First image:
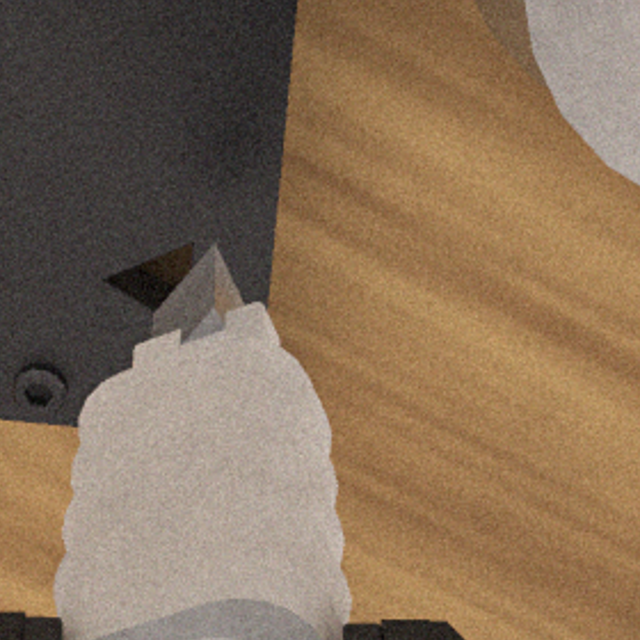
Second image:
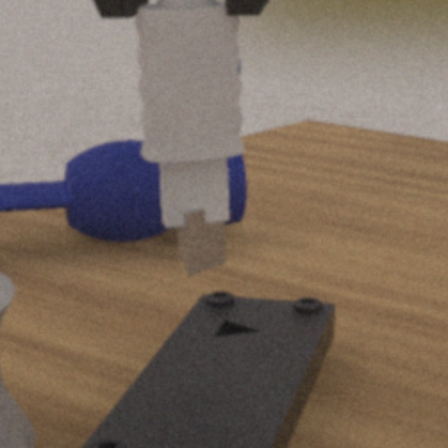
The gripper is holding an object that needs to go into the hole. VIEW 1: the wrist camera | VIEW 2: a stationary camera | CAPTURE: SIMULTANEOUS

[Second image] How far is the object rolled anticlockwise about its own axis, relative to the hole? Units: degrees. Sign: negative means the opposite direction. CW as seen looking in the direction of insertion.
26.7

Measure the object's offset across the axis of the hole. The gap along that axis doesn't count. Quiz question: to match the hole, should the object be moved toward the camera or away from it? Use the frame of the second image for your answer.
Away from it

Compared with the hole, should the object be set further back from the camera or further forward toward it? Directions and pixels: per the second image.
Further back
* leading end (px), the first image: (207, 292)
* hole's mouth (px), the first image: (160, 285)
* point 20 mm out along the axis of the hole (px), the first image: (140, 384)
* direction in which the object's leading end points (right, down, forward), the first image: [0.02, -0.44, 0.90]
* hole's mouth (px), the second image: (234, 328)
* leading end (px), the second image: (198, 267)
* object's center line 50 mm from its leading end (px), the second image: (187, 26)
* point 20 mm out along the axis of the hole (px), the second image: (236, 237)
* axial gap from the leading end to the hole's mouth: 16 mm
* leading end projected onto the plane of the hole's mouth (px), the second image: (196, 342)
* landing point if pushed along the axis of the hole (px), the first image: (217, 219)
